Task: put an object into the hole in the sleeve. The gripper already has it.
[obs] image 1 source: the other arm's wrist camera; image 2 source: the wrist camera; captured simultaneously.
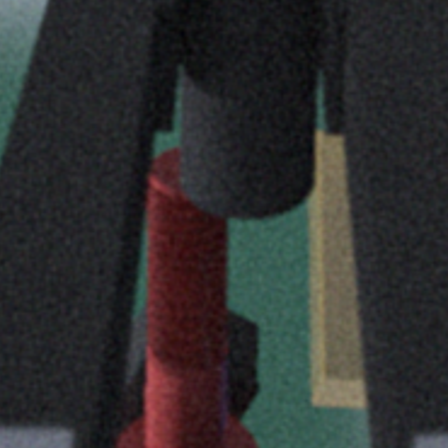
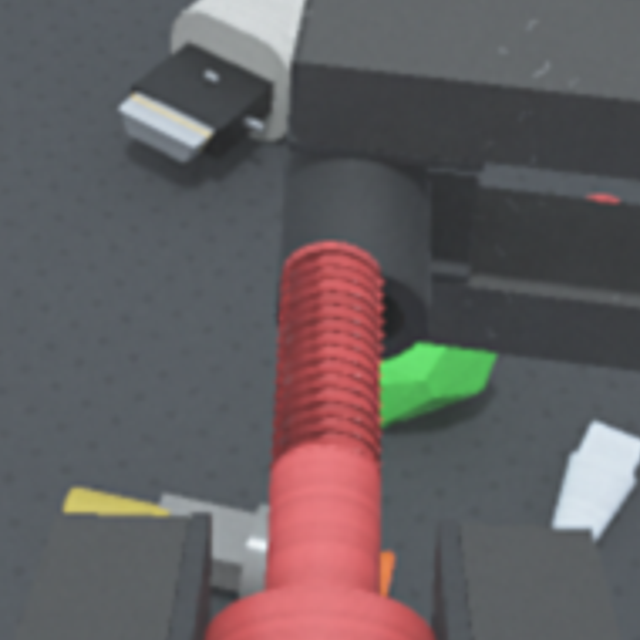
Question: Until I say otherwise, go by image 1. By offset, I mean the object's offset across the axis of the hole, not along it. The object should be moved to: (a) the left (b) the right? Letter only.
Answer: b
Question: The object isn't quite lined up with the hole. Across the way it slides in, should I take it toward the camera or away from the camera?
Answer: toward
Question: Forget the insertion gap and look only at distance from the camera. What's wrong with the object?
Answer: Too far from the camera.
